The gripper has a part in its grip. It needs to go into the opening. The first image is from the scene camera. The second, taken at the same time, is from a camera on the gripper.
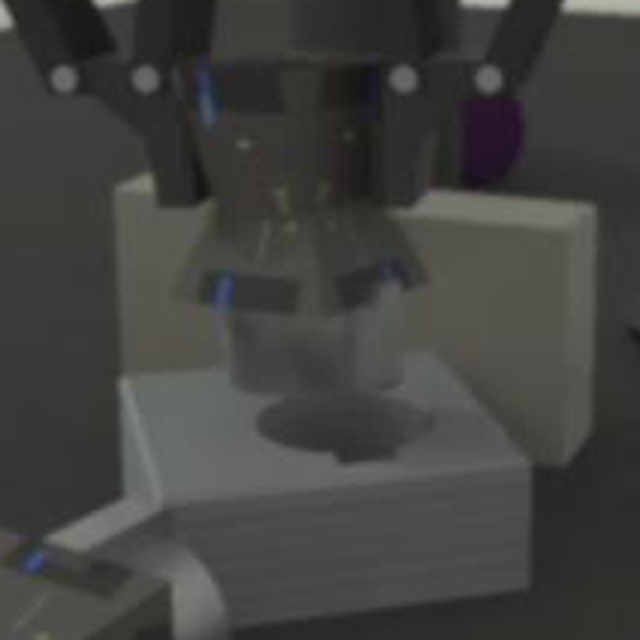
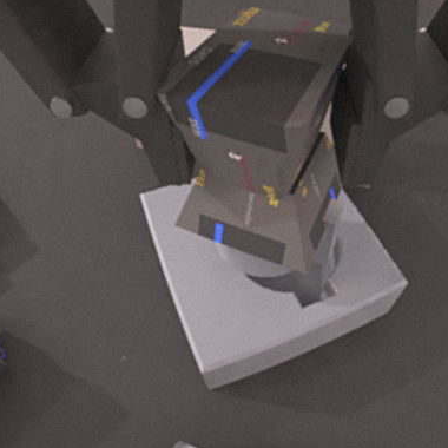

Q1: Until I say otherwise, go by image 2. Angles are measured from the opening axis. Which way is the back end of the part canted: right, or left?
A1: It's canted left.
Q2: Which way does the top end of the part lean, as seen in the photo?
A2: Left
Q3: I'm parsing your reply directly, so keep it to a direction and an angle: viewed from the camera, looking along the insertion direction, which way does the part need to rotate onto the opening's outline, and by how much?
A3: clockwise 42.9°
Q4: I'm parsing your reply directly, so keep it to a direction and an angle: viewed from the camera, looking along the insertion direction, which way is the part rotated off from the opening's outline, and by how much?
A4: counterclockwise 42.9°
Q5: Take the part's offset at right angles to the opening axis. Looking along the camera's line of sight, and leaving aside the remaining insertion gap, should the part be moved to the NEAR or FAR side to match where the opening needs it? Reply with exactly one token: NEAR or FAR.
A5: FAR
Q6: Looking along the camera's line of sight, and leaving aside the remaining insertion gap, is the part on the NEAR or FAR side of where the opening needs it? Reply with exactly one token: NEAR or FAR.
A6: NEAR
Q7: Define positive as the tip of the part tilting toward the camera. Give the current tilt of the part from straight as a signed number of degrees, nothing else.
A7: 4.0
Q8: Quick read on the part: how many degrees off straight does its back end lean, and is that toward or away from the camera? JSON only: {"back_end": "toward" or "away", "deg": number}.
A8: {"back_end": "away", "deg": 4.0}
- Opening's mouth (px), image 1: [346, 419]
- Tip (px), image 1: [305, 377]
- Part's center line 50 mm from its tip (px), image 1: [296, 117]
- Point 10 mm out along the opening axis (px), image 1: [345, 370]
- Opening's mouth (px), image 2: [288, 243]
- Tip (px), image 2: [266, 235]
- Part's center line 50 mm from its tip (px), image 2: [266, 95]
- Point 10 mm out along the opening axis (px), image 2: [290, 226]
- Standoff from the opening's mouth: 9.2 mm
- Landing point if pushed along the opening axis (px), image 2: [265, 251]
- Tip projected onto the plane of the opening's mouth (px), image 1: [306, 422]
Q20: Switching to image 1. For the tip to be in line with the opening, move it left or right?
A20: Right
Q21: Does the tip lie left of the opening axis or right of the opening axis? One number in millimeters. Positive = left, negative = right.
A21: +7.7
